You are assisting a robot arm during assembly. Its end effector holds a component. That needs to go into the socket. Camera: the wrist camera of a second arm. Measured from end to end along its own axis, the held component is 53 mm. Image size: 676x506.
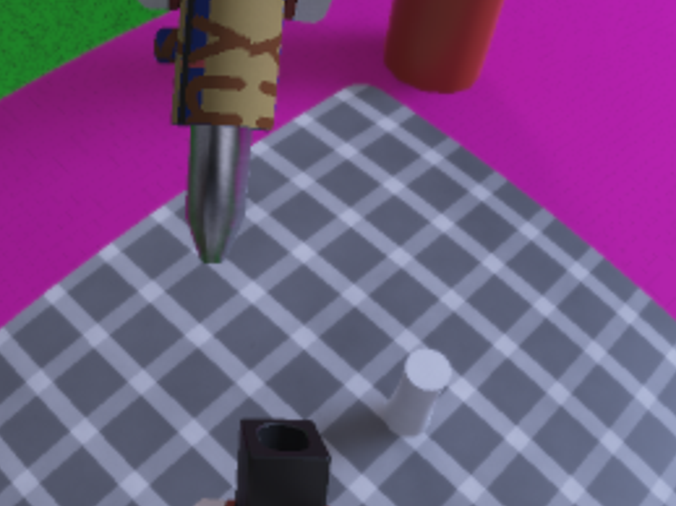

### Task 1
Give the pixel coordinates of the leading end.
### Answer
(212,261)
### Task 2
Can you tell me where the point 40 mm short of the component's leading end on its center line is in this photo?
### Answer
(231,20)
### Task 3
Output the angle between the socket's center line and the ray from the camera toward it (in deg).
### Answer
68.5°
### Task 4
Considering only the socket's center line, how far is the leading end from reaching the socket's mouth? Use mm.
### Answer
32.7 mm
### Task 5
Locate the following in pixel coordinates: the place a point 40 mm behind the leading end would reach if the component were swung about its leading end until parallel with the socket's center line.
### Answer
(233,20)
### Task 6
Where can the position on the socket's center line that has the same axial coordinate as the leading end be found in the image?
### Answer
(300,262)
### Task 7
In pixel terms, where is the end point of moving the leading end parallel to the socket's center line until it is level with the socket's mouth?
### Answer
(202,444)
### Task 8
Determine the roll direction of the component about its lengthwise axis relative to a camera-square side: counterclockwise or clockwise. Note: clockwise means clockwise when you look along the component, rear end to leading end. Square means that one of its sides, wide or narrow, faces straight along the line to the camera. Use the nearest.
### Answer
Clockwise
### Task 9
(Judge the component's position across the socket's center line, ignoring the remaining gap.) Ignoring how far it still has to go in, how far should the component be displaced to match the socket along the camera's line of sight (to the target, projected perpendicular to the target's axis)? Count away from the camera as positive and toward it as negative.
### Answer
+6.8 mm
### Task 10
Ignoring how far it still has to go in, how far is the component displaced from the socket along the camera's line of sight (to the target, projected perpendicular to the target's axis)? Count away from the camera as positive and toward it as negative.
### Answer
-6.8 mm
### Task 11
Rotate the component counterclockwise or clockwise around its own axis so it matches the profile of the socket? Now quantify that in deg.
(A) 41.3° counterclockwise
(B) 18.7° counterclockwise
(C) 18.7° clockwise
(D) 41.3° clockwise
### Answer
B
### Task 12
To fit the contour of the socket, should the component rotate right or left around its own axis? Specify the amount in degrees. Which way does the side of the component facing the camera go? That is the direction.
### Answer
Right, 18.7°
